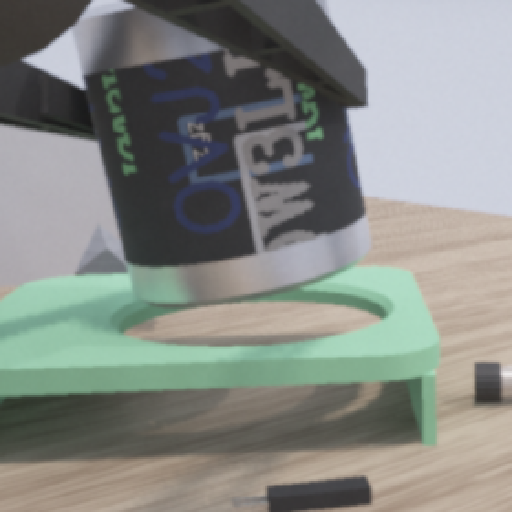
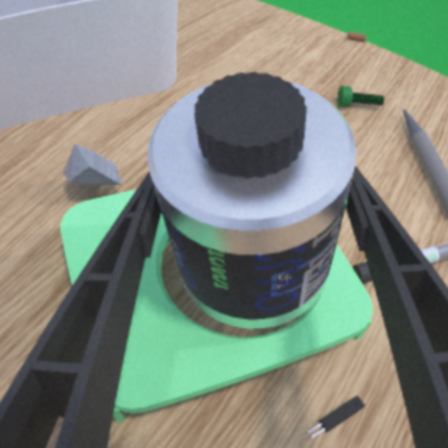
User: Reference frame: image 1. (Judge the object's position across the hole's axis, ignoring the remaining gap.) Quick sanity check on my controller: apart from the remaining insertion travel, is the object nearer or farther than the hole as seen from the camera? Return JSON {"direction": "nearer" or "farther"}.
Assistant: {"direction": "nearer"}
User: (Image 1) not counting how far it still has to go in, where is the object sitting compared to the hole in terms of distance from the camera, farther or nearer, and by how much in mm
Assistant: nearer, 8 mm
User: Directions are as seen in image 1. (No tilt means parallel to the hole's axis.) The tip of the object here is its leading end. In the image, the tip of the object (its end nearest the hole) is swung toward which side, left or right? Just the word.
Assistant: right
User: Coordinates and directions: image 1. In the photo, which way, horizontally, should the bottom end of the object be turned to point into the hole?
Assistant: Left
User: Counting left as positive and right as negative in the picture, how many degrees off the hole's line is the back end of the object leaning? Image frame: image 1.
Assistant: 9°
